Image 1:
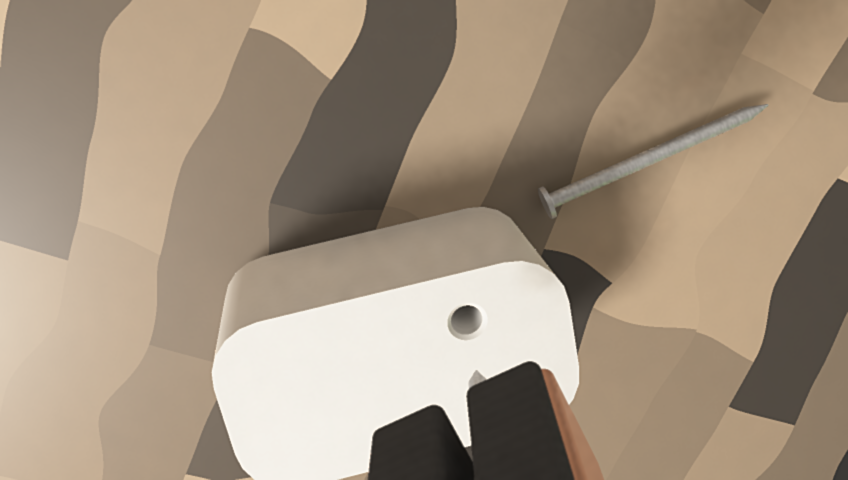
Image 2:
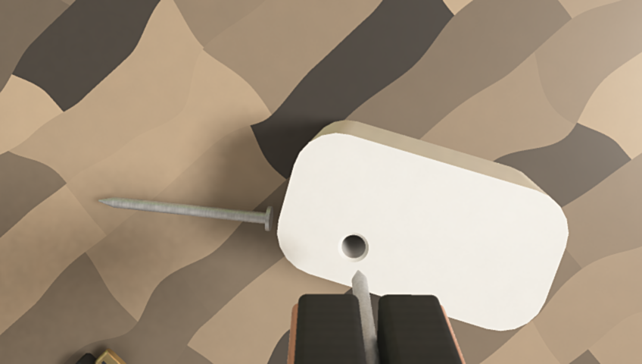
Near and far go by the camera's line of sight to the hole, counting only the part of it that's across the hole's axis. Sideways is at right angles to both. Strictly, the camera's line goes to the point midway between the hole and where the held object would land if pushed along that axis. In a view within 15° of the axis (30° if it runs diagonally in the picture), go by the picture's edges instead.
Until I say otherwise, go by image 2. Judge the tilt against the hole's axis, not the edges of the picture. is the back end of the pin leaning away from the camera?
yes
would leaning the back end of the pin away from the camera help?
no
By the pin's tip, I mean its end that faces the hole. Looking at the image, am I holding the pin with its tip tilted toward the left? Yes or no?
Yes
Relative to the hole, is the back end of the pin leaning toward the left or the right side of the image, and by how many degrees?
Toward the right side, 7 degrees
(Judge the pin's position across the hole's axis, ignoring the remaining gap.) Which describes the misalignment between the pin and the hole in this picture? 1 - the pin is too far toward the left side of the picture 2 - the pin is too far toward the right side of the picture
2
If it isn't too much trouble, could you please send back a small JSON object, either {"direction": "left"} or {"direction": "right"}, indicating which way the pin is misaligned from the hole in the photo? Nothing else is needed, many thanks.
{"direction": "right"}
